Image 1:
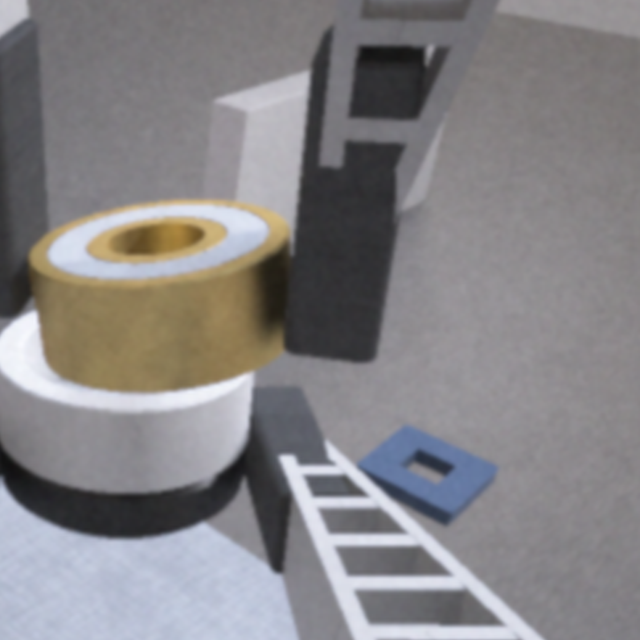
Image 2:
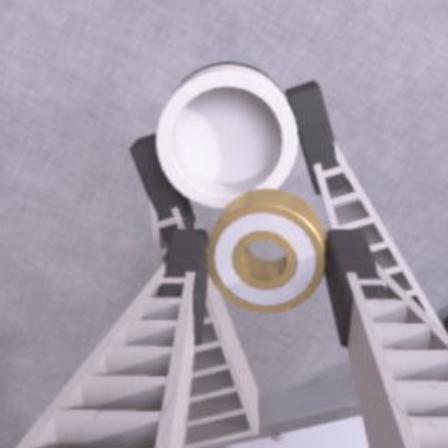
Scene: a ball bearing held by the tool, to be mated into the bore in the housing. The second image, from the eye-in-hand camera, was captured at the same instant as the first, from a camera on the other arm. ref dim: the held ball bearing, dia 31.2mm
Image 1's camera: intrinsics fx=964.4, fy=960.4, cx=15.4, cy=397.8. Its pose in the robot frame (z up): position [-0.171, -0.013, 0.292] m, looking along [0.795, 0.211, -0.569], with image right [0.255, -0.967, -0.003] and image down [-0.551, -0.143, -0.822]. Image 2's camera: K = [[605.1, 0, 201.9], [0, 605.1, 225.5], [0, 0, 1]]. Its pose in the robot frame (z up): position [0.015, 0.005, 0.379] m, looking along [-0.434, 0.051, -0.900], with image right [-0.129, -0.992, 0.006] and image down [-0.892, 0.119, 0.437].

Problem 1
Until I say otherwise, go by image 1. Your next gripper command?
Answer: Tilt the ball bearing's back end 7° right, pivoting on its leading end. Move the ball bearing 5.9 mm left and 26.6 mm away from the camera. Then push it straight in.
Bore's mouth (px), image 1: (122, 346)
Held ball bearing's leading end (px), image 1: (165, 336)
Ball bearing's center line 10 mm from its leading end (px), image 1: (157, 261)
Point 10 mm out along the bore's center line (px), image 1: (123, 287)
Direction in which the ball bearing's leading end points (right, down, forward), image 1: [0.16, 0.88, 0.44]
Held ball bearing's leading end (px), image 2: (268, 241)
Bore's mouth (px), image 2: (226, 143)
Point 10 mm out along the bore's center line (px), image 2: (225, 152)
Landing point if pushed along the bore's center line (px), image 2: (266, 222)
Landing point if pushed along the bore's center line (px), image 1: (160, 435)
